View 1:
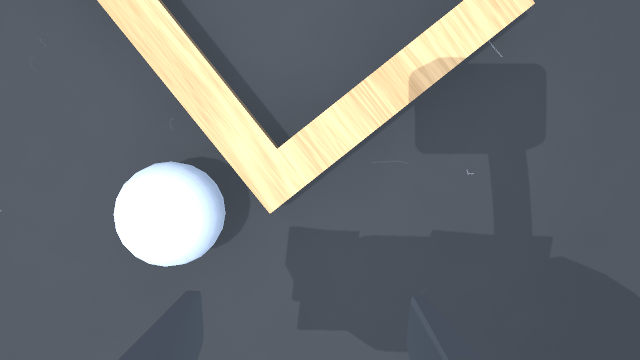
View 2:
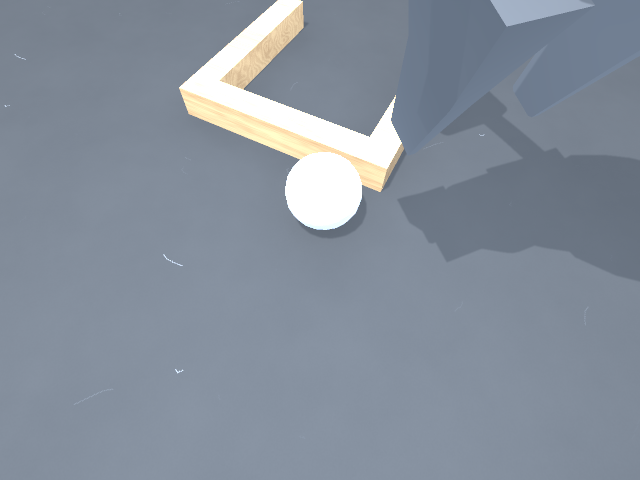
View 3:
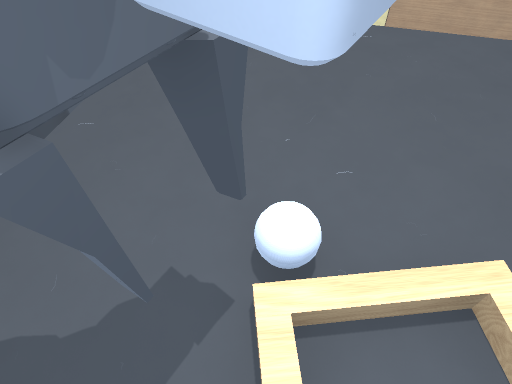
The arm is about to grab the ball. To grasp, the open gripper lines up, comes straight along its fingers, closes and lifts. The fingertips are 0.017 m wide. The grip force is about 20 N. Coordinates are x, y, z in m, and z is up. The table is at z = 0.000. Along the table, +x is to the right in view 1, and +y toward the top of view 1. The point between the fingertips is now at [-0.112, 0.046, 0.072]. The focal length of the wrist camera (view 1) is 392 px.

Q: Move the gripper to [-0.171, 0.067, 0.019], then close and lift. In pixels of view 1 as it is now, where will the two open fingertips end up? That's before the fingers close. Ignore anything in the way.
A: [96, 217] and [241, 221]

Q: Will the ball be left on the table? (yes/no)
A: no
